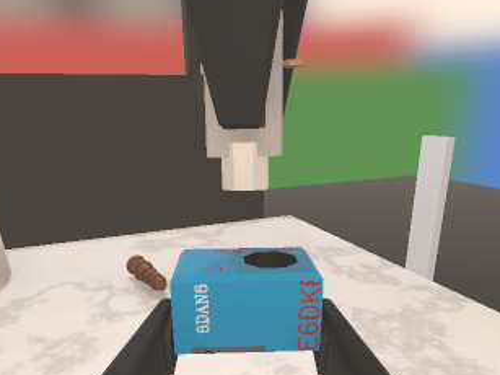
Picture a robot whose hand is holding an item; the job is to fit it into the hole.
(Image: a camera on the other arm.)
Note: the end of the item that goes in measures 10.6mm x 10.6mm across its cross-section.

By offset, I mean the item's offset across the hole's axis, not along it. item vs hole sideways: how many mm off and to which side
5.4 mm, left
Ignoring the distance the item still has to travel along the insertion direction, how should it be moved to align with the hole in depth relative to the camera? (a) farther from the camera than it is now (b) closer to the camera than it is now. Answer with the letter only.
b
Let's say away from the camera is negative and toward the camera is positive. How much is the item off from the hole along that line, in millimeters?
-18.4 mm
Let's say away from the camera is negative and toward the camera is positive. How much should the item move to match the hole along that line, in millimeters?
+18.4 mm
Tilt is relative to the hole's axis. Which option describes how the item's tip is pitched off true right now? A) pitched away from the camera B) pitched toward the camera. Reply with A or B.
B
